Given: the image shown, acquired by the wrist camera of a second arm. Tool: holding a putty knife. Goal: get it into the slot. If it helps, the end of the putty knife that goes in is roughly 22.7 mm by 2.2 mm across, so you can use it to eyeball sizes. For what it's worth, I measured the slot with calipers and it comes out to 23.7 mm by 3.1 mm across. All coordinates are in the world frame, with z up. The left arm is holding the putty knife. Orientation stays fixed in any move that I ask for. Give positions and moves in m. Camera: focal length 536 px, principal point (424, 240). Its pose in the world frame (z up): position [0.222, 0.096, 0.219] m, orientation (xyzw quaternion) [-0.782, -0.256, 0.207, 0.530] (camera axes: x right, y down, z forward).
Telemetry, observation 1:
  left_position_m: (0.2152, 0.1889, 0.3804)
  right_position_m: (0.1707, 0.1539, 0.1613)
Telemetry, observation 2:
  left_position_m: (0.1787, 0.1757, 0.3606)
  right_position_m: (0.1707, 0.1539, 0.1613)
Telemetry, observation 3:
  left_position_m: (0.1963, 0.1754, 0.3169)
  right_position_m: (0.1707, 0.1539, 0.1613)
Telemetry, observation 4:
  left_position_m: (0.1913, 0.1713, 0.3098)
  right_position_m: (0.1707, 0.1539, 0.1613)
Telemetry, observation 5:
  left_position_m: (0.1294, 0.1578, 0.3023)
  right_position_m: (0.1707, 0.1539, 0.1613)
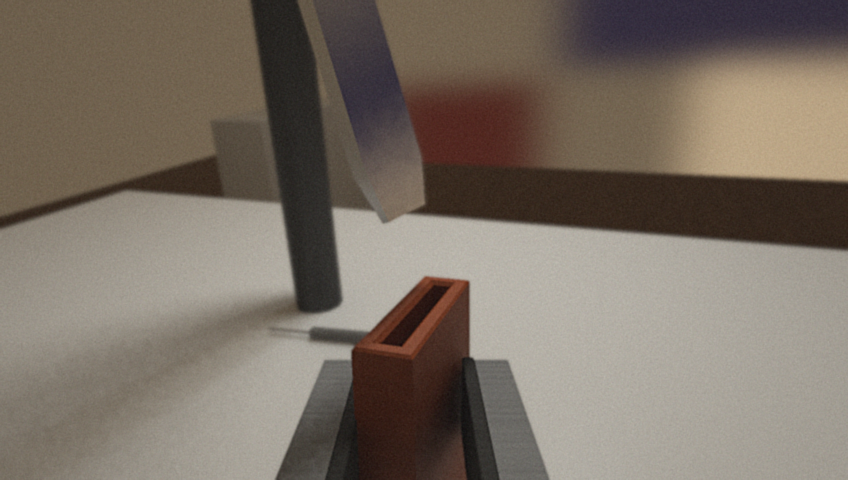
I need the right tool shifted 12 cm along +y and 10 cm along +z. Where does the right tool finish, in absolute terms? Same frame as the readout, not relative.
(0.1707, 0.2739, 0.2613)
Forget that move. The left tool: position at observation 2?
(0.1787, 0.1757, 0.3606)
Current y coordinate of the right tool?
0.1539
